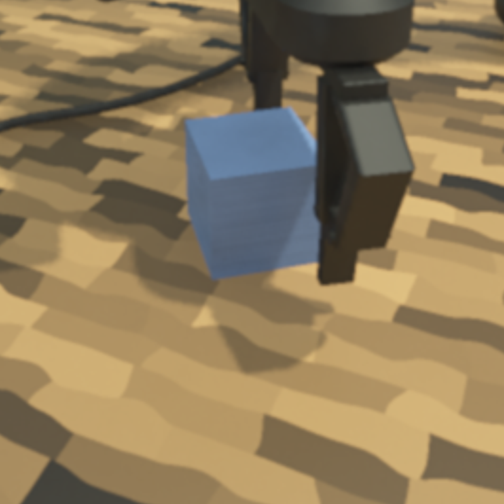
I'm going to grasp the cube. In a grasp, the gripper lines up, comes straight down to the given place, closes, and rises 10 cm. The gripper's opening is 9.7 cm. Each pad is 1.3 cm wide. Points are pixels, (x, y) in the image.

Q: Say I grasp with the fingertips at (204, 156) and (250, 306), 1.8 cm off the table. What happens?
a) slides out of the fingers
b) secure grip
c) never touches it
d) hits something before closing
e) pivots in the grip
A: b
